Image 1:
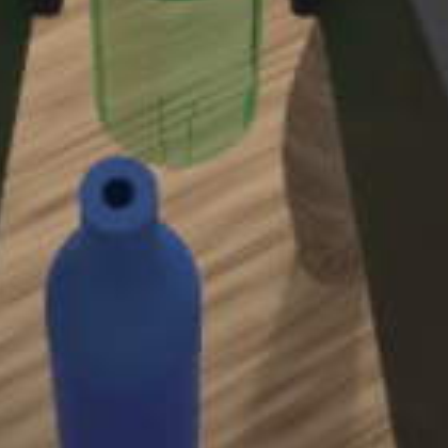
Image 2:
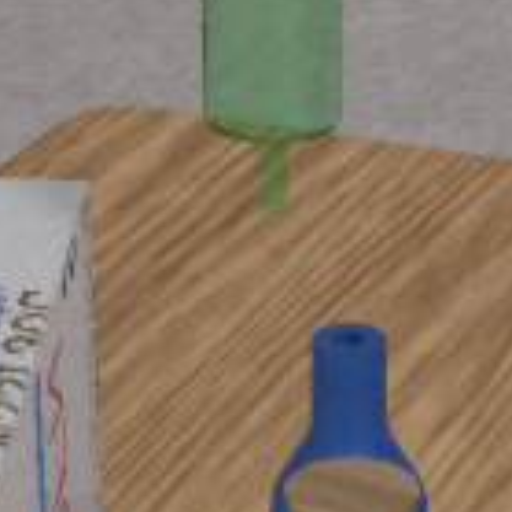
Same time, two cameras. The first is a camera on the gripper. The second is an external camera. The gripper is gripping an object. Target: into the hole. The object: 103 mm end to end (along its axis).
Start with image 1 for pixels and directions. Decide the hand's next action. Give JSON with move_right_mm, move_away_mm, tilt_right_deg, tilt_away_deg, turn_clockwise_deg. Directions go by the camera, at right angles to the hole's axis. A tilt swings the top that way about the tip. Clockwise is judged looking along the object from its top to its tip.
{"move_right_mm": -7.2, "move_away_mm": 6.8, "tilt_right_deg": 0, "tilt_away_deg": 0, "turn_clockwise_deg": 0}
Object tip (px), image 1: [176, 159]
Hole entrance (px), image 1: [118, 192]
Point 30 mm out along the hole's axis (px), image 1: [112, 49]
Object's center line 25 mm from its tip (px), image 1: [176, 26]
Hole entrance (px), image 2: [348, 338]
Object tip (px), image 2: [274, 212]
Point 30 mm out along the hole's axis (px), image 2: [349, 131]
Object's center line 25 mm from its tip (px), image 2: [272, 34]
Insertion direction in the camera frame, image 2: [0.01, 0.91, 0.40]
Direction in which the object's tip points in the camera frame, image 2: [0.01, 0.91, 0.40]
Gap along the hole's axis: 18.4 mm
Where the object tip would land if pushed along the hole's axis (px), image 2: [275, 338]
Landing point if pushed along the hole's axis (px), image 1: [176, 243]

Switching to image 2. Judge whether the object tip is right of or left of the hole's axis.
Left

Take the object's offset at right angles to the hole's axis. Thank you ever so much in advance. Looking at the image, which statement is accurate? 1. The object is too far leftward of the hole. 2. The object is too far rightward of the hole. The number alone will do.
1
